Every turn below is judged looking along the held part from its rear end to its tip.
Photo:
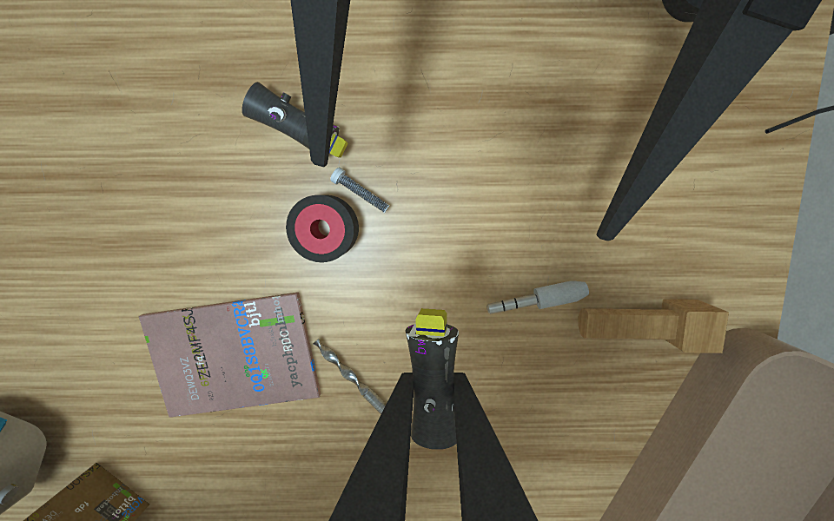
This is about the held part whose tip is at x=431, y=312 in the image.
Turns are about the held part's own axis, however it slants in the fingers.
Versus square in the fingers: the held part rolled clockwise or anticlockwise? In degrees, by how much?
11° anticlockwise
